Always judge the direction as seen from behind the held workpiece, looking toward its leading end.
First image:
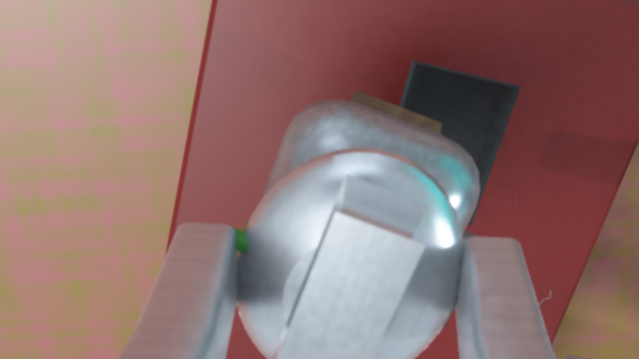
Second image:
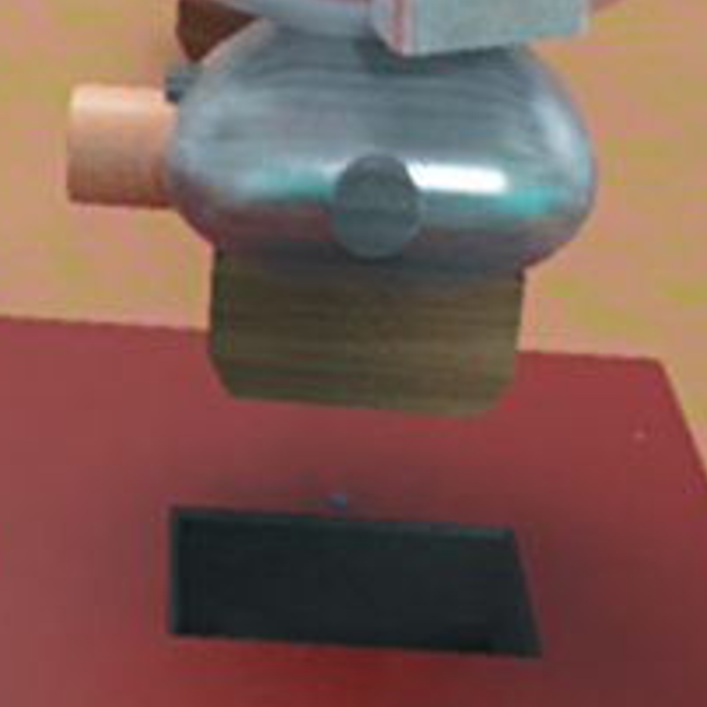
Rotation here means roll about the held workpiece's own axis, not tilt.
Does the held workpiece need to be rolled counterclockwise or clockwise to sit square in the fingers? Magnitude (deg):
17 degrees counterclockwise
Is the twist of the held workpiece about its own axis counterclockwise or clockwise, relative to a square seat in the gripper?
clockwise
